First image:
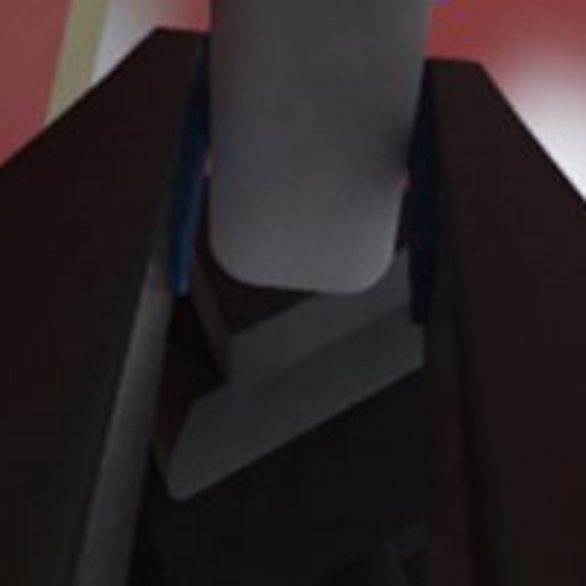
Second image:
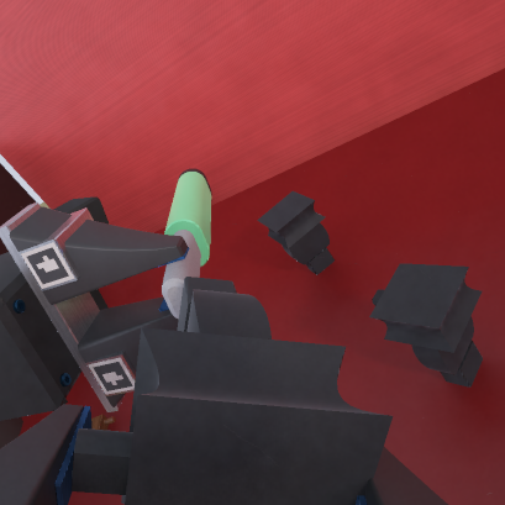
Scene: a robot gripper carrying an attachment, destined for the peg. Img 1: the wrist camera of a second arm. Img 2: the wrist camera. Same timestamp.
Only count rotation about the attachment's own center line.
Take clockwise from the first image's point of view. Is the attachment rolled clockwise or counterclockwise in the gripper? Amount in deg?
6° counterclockwise
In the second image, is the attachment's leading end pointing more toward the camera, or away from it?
Away
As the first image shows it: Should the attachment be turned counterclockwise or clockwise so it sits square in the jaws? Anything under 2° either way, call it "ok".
Clockwise
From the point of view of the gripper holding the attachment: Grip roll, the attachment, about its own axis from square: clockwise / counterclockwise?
Clockwise
